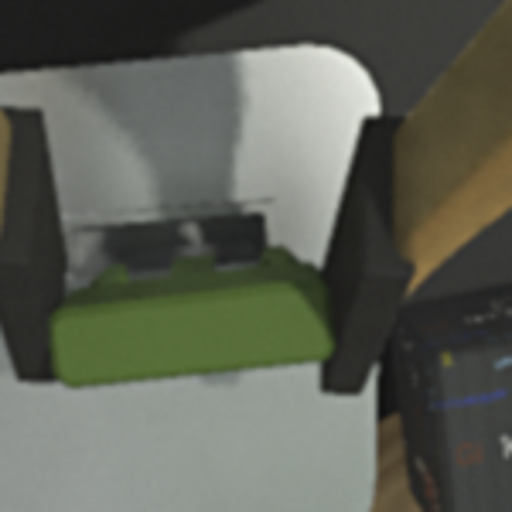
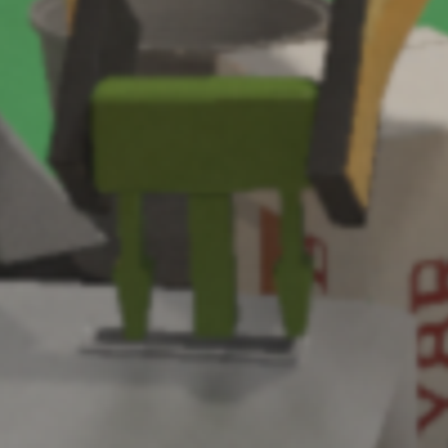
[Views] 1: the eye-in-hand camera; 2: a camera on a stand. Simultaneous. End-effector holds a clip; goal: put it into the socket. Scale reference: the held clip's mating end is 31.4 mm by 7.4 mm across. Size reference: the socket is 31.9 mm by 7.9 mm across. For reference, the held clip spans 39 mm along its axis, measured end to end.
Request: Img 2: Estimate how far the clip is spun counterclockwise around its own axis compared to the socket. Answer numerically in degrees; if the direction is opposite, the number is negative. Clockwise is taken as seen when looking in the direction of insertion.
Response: 3.0

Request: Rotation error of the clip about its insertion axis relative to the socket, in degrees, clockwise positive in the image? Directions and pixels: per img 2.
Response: -3.0

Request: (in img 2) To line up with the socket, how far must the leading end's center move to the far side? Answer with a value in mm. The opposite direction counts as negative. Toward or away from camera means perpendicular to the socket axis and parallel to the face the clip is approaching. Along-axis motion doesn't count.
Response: 5.7

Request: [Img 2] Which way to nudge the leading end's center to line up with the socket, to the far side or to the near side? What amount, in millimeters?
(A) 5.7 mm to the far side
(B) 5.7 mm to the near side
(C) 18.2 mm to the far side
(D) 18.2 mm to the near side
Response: A

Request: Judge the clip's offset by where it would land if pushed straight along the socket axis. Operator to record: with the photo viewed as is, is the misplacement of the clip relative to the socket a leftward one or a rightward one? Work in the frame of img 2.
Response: Rightward

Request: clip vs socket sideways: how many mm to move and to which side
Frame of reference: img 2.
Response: 3.6 mm, left

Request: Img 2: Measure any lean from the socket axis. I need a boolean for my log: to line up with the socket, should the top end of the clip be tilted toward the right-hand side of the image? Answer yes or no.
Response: yes

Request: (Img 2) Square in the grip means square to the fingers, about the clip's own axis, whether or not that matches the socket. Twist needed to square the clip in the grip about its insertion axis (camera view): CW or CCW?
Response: CW

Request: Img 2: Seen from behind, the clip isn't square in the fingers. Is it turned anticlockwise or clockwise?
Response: anticlockwise
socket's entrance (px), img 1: (166, 245)
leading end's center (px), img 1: (196, 279)
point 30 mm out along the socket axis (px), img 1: (165, 280)
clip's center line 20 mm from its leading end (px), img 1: (193, 305)
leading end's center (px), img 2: (216, 331)
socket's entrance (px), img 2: (194, 340)
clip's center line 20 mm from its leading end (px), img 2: (211, 206)
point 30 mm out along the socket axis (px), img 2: (194, 154)
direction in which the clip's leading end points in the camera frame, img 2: [0.04, 1.00, 0.09]
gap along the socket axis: 3.4 mm
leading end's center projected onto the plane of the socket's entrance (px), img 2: (216, 352)
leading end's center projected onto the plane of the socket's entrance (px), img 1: (196, 275)

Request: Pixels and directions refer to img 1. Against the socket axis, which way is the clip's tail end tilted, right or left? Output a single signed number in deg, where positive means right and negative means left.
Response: -2.8

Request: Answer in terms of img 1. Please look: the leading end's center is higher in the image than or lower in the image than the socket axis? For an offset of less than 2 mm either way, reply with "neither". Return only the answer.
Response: lower

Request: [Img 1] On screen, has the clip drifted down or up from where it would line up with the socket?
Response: Down
